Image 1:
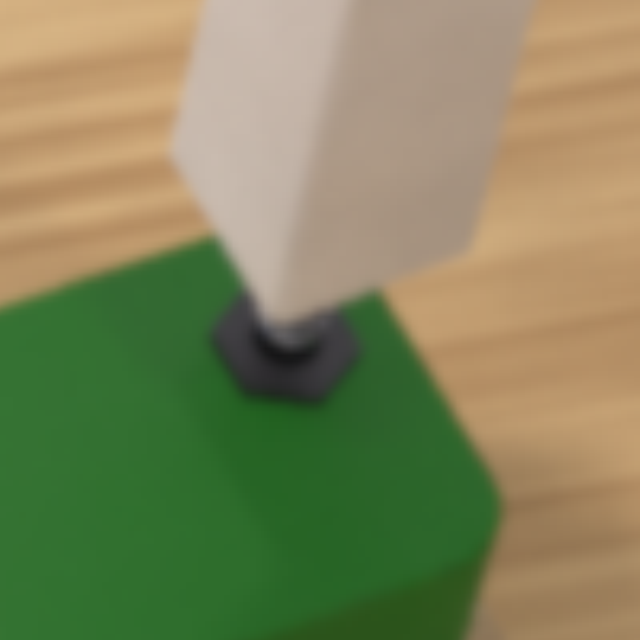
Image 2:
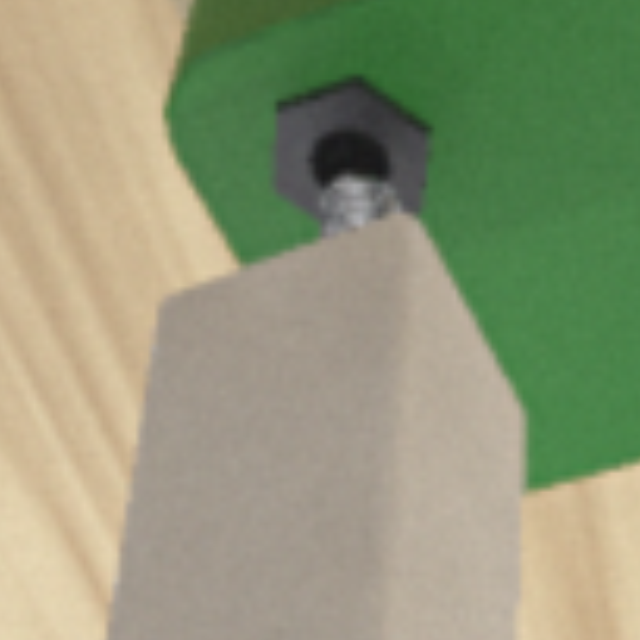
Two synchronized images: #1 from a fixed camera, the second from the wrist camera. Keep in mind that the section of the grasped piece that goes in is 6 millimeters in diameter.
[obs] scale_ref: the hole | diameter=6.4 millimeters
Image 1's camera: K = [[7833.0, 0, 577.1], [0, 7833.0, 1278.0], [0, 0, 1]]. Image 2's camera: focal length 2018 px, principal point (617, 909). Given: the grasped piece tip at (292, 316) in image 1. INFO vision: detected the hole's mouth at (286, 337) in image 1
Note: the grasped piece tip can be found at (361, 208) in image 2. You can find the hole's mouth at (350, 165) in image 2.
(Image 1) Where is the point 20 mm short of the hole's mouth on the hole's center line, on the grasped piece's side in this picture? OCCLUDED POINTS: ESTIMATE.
(319, 203)
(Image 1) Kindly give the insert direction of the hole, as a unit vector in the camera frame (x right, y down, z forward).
[-0.17, 0.47, 0.86]
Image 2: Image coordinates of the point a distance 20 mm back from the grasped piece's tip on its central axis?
(345, 380)
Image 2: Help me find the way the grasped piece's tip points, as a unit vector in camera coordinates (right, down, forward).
[-0.02, -0.81, 0.58]
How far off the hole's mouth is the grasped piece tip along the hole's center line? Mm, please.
5 mm
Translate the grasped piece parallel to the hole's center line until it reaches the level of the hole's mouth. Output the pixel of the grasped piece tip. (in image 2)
(366, 169)
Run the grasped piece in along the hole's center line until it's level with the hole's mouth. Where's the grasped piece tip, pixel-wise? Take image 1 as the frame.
(284, 349)
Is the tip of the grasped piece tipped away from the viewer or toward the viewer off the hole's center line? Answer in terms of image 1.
Away
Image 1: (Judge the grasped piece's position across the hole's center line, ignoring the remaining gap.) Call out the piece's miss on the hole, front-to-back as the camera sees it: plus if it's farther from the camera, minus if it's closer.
-1 mm
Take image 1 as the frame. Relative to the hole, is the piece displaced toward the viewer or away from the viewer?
Toward the viewer
